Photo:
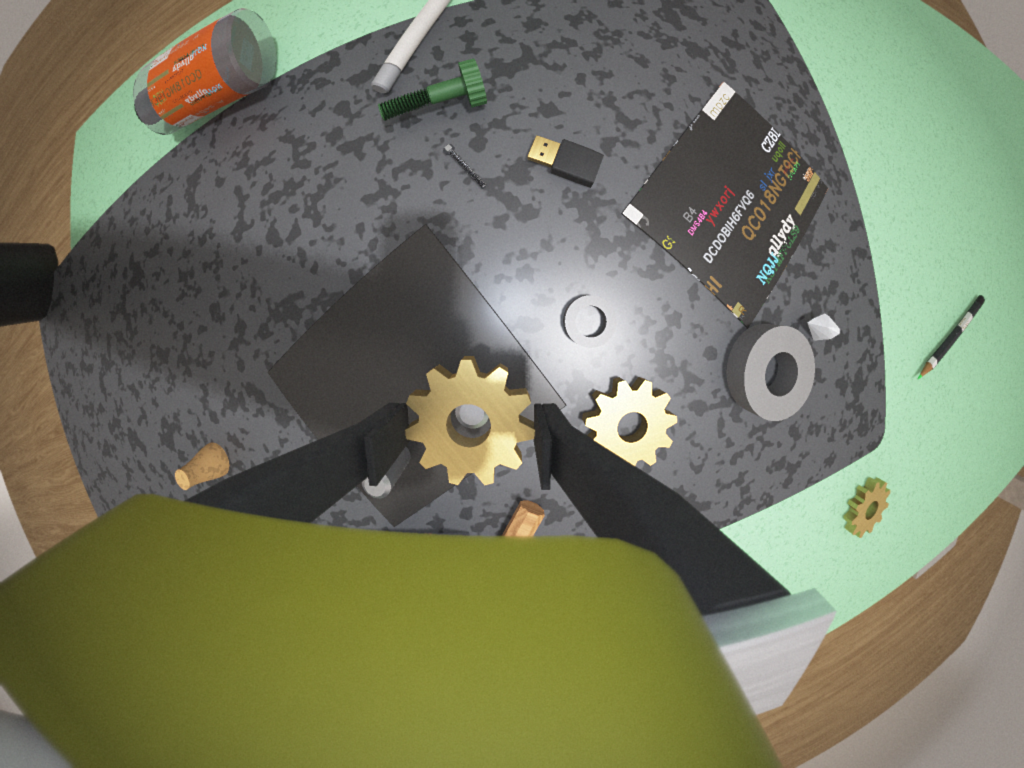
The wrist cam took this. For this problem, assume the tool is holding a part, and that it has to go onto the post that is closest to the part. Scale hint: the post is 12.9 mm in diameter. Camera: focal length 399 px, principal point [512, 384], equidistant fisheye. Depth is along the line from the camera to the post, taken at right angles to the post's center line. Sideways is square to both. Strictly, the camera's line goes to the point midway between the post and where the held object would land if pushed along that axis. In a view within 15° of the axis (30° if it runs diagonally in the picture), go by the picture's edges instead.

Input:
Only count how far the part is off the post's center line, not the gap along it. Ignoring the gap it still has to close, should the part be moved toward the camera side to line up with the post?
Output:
Yes
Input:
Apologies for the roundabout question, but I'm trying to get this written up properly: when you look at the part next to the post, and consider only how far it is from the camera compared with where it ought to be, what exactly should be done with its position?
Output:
Move it closer to the camera
